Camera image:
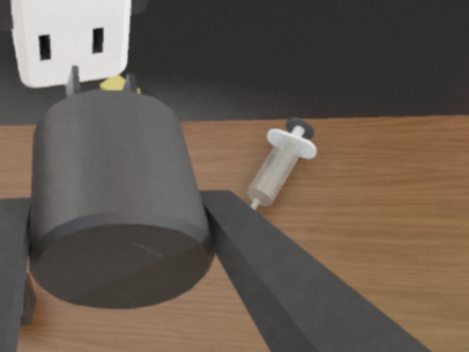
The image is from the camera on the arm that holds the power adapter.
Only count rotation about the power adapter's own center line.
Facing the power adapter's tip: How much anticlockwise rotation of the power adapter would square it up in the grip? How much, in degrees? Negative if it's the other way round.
-13

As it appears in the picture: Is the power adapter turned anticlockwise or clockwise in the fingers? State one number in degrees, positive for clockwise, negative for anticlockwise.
13

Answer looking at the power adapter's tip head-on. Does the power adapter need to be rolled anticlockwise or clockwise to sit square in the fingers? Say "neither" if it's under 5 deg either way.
clockwise

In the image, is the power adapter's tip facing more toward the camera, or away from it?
away
